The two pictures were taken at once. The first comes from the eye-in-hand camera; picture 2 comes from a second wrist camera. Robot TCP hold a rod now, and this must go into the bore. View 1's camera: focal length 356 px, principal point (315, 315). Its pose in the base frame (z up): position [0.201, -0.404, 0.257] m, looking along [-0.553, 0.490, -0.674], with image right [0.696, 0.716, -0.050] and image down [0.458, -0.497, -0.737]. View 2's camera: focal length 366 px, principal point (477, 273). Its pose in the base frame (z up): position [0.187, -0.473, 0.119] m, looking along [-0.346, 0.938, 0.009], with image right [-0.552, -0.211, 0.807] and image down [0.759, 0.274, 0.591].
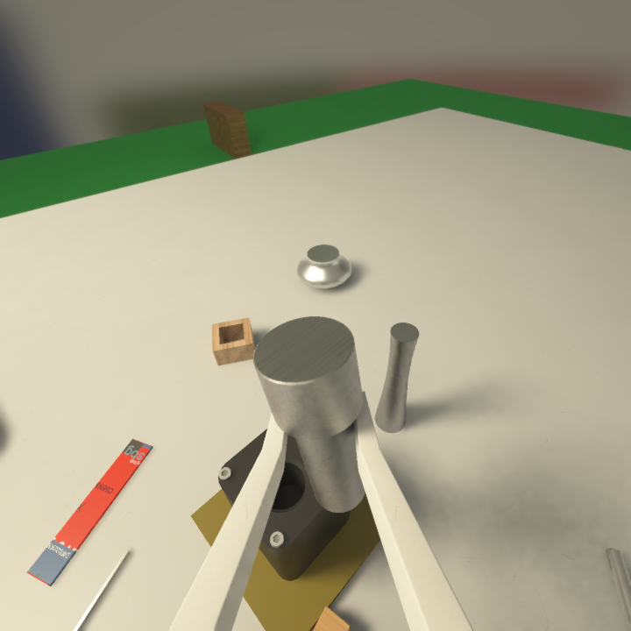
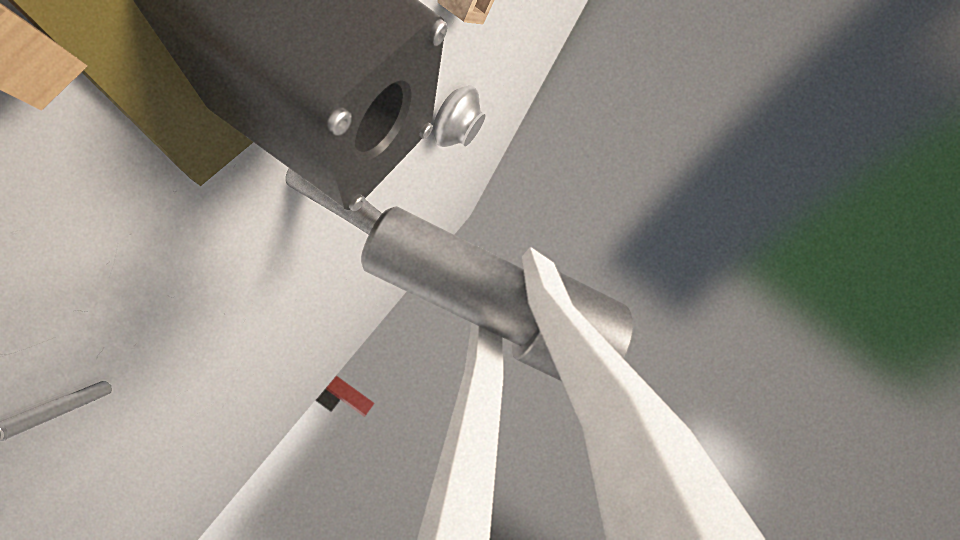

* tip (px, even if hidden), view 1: (340, 488)
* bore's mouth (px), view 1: (281, 483)
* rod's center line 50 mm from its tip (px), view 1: (321, 418)
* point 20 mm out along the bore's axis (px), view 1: (277, 465)
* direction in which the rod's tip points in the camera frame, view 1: [0.18, 0.81, 0.56]
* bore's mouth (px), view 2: (384, 122)
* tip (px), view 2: (376, 236)
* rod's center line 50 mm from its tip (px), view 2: (509, 301)
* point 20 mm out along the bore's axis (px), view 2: (434, 159)
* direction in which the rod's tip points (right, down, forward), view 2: [-0.90, -0.44, -0.07]
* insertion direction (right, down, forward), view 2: [-0.81, -0.59, -0.01]
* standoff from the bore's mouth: 18.6 mm
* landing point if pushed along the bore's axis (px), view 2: (331, 203)
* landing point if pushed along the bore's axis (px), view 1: (340, 503)

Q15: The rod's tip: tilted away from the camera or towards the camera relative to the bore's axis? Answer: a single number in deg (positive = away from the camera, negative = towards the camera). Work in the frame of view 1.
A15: -8.7

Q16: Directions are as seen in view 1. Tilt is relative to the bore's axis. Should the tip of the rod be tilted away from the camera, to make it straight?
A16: Yes

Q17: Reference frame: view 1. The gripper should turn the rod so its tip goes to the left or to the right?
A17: So the tip goes to the left.

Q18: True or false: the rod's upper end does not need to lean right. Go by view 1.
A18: false

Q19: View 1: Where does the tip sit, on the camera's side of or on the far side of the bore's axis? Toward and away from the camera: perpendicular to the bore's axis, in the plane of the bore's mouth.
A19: camera's side
